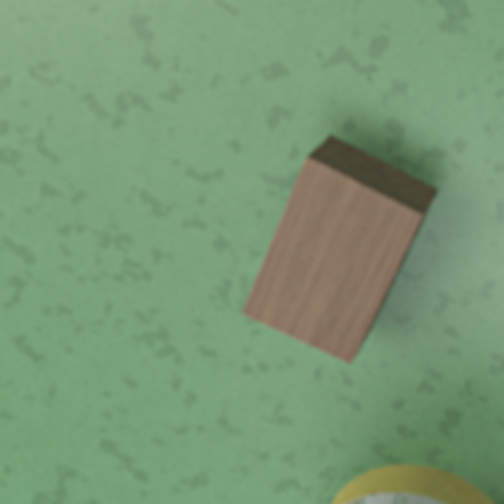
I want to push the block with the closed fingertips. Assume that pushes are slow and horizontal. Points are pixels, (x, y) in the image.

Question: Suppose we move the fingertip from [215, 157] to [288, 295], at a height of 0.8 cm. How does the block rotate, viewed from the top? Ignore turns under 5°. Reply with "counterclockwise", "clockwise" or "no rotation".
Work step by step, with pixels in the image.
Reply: In the image, it goes mostly down.
The center of mass is at [340, 251].
The push's line passes left of the center of mass.
Pushing down, left of the center of mass, turns it counterclockwise.
Answer: counterclockwise
